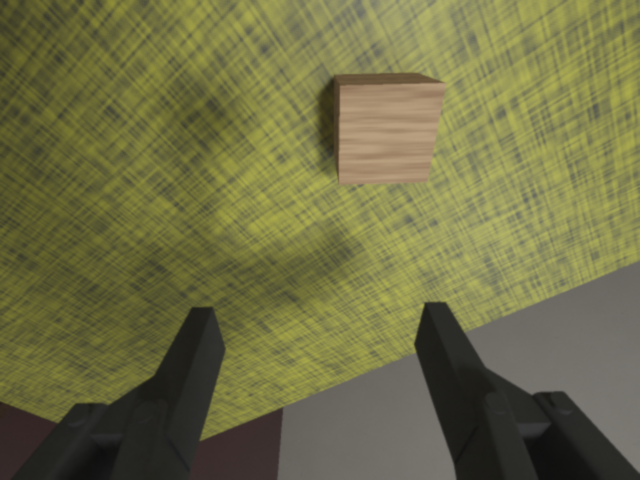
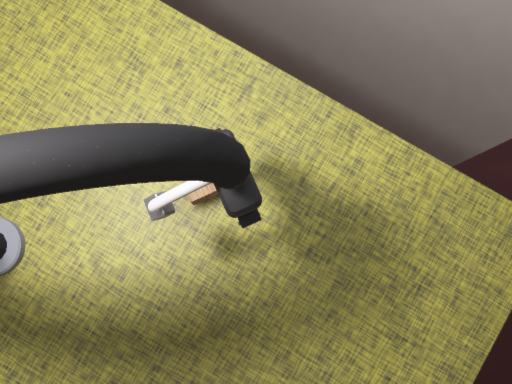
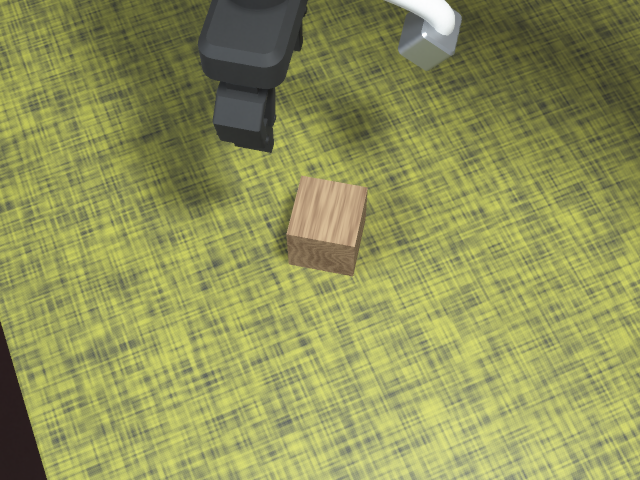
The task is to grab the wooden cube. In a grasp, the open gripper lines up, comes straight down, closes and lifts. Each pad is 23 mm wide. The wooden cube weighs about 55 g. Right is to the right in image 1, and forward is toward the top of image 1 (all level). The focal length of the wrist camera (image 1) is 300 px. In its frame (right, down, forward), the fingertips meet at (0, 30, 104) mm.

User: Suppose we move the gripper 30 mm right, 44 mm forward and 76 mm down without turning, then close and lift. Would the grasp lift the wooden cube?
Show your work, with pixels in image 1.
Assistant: Open fingertips: (306, 138) and (451, 136)
Their height above the table: 42 mm
Way in: clear.
The fingers overlap it by 3 mm from their tips.
Width at the pads: 44 mm
Once gripped, the pads press on it head-on.
Weight: about 55 g
Center of mass: (379, 126), 1 mm horizontally from the middle of where it's gripped
The pads can hold that.
Answer: Yes.

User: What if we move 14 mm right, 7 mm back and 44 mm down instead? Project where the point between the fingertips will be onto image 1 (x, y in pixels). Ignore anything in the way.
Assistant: (346, 263)

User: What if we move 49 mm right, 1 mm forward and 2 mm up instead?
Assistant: (462, 326)

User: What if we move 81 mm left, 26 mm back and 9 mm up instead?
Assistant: (99, 398)

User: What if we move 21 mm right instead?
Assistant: (381, 326)

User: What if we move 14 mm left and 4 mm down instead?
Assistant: (280, 318)

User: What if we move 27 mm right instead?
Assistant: (398, 325)

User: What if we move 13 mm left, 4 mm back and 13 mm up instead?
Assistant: (279, 370)

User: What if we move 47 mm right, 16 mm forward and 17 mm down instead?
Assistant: (448, 259)
